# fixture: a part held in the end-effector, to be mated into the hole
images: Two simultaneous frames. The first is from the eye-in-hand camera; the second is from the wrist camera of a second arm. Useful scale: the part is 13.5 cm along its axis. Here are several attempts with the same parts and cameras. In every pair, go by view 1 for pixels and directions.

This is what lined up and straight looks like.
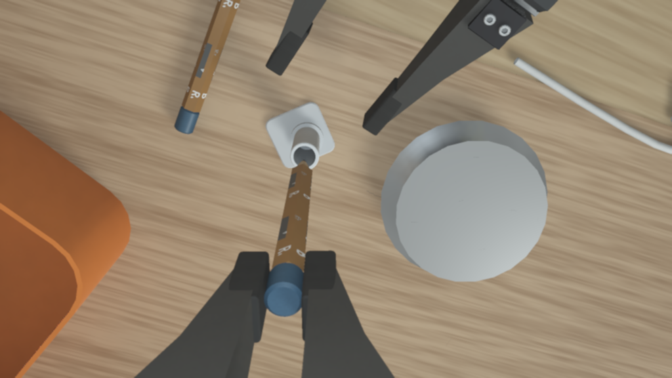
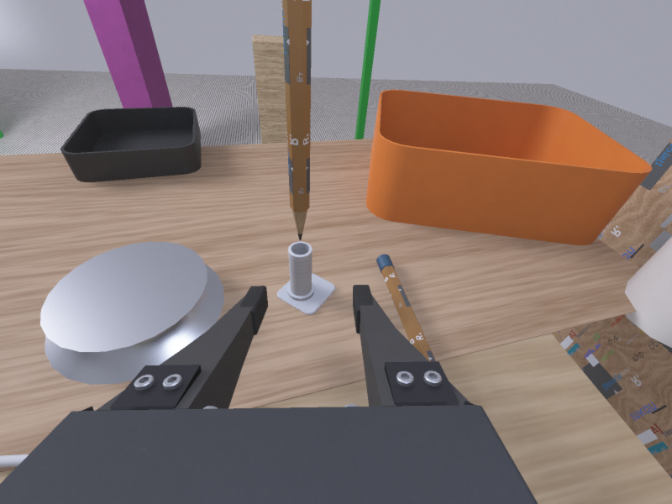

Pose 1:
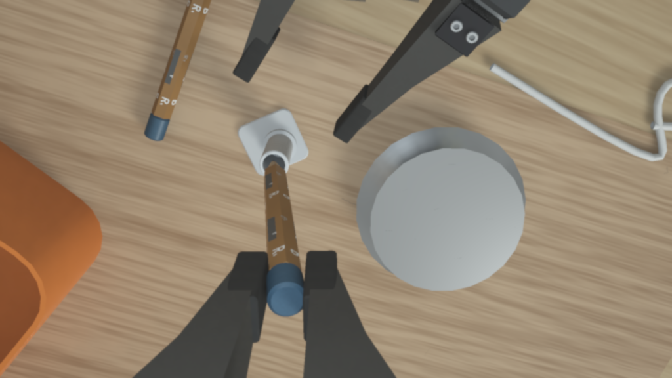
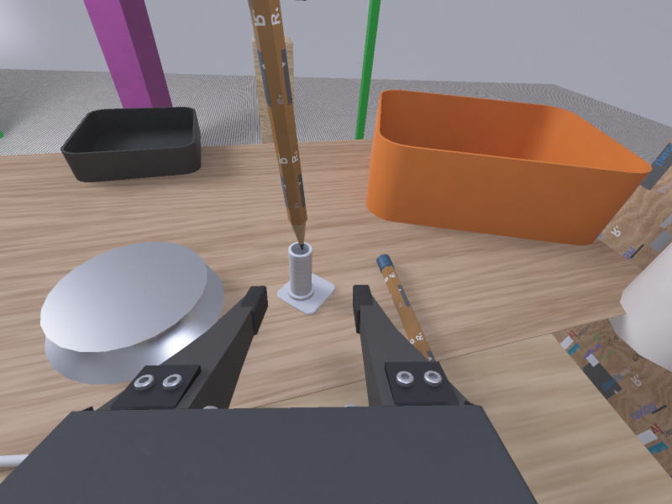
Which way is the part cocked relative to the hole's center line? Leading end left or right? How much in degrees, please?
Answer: Left, 6 degrees

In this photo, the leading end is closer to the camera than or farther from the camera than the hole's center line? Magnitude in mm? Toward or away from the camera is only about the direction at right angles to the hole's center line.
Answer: Closer, 2.2 mm
